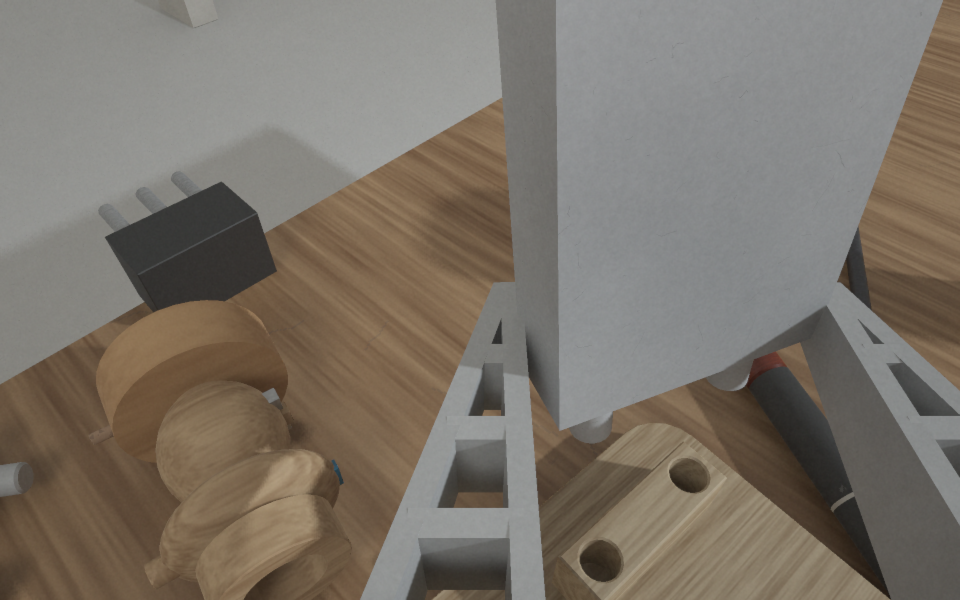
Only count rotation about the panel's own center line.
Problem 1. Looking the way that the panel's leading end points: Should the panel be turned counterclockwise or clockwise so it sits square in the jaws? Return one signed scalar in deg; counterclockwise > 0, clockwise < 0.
-20.2

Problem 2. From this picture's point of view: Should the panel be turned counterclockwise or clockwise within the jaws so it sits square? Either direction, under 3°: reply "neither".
clockwise
